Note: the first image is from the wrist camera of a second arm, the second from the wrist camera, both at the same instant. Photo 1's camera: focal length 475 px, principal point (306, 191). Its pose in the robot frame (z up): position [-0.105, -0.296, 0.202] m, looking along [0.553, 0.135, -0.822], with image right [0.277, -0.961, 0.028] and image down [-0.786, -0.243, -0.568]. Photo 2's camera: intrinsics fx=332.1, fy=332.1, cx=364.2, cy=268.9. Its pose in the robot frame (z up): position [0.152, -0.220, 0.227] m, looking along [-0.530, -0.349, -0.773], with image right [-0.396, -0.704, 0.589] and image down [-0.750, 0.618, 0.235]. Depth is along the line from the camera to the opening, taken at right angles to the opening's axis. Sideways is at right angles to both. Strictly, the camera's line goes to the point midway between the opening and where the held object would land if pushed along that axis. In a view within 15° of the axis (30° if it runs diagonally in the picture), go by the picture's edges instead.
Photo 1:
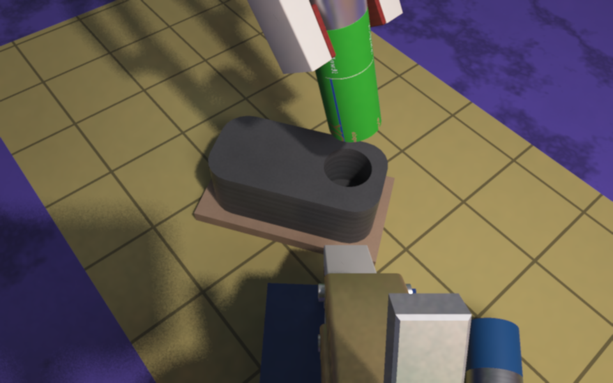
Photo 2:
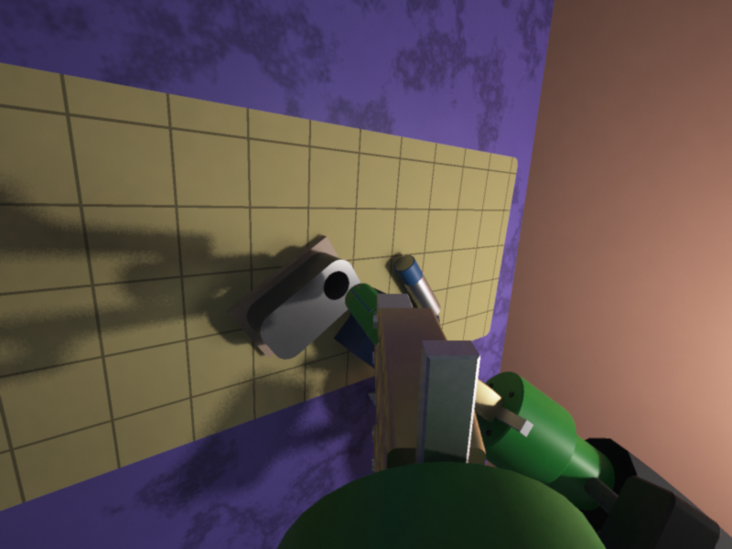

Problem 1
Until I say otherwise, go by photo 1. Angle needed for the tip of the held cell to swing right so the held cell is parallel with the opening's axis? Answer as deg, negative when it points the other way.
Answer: -14
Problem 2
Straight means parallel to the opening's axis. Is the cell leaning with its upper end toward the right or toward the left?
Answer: Its upper end is leaning toward the left.
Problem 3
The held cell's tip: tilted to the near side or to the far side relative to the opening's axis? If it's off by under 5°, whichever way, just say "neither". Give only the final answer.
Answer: neither
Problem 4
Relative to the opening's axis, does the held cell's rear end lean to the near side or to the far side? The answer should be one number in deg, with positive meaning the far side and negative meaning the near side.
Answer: +2
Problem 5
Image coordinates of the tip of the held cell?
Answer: (354, 123)
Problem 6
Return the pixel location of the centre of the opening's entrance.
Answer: (347, 167)
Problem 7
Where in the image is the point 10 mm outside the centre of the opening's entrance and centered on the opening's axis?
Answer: (350, 153)
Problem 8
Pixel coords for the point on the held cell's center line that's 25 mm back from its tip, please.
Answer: (345, 73)
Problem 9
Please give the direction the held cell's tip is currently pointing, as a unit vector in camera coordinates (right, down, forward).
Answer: [0.21, 0.61, 0.76]
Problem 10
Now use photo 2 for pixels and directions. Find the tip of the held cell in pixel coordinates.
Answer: (359, 297)
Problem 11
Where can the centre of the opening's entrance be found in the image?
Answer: (336, 285)
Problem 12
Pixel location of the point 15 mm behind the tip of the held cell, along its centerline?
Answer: (369, 308)
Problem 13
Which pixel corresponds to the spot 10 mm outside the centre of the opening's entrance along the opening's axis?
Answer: (344, 289)
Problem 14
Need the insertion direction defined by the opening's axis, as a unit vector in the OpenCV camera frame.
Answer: [-0.59, -0.23, 0.77]
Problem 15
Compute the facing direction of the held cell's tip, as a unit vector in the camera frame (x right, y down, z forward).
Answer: [-0.40, -0.38, 0.84]
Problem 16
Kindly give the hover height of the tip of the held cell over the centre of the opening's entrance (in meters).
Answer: 0.0284
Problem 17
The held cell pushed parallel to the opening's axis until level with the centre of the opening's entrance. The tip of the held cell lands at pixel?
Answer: (336, 285)
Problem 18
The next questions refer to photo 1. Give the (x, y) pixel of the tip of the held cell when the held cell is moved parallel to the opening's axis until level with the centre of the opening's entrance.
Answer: (347, 167)
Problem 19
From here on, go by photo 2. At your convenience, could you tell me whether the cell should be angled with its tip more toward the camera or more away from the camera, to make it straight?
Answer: Toward
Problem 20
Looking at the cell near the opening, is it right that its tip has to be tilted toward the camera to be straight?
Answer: Yes
